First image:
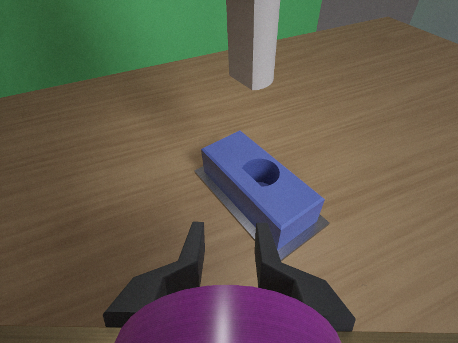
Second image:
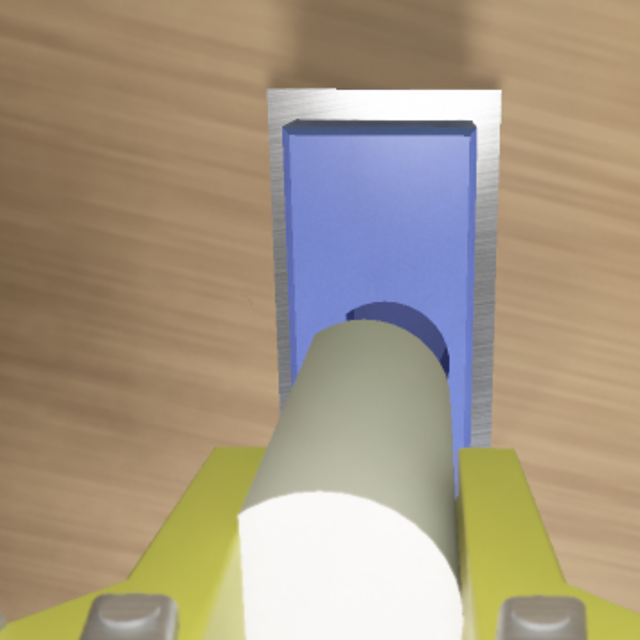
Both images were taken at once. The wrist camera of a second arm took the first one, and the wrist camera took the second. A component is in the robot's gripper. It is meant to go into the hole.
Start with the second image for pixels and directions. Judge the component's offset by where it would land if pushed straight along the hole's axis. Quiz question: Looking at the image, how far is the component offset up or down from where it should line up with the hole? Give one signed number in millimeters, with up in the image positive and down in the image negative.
+14.0 mm
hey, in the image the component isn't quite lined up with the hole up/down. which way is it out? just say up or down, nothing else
up
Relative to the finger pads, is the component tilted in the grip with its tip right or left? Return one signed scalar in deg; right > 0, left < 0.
0
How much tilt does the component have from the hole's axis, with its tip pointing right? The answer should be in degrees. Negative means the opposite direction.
0
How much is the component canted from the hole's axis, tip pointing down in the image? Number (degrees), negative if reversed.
0
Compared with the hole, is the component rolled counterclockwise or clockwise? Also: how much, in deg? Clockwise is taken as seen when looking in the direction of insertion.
0°
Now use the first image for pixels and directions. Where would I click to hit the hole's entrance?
[260, 171]
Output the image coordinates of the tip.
[250, 78]
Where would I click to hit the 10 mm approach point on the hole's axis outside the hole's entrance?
[261, 162]
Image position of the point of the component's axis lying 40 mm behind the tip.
[252, 4]
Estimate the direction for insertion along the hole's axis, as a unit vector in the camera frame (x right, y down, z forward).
[0.03, 0.69, 0.73]
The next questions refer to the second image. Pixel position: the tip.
[365, 403]
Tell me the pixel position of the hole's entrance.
[385, 364]
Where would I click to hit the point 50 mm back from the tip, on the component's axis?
[340, 533]
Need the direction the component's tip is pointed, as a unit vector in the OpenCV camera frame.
[0.01, -0.33, 0.94]
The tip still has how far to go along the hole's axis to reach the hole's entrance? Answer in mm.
72.1 mm
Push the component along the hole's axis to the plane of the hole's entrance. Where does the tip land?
[381, 305]
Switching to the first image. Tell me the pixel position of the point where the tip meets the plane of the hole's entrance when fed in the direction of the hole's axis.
[248, 162]
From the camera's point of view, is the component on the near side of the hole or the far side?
The far side.
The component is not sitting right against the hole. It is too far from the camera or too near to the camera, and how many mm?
Too far from the camera, by 10.0 mm.
